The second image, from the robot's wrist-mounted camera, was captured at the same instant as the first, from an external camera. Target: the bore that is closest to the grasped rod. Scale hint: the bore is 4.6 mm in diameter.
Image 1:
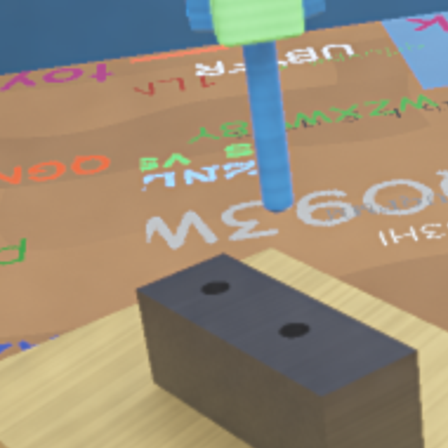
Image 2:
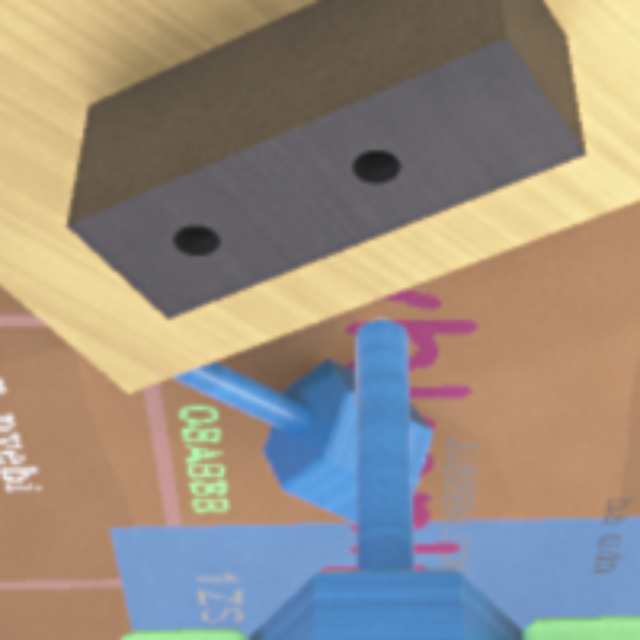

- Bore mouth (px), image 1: [294, 330]
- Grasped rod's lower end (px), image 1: [278, 208]
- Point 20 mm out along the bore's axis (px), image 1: [278, 201]
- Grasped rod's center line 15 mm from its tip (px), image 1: [265, 102]
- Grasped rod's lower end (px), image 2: [381, 329]
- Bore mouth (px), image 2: [376, 167]
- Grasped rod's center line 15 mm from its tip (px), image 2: [384, 484]
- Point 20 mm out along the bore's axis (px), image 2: [380, 338]
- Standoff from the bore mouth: 19.0 mm
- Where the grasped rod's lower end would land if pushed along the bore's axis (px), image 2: [377, 167]
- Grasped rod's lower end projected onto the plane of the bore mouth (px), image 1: [293, 330]

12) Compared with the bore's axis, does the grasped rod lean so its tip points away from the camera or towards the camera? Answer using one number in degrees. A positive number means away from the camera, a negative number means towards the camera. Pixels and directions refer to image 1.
-0.2
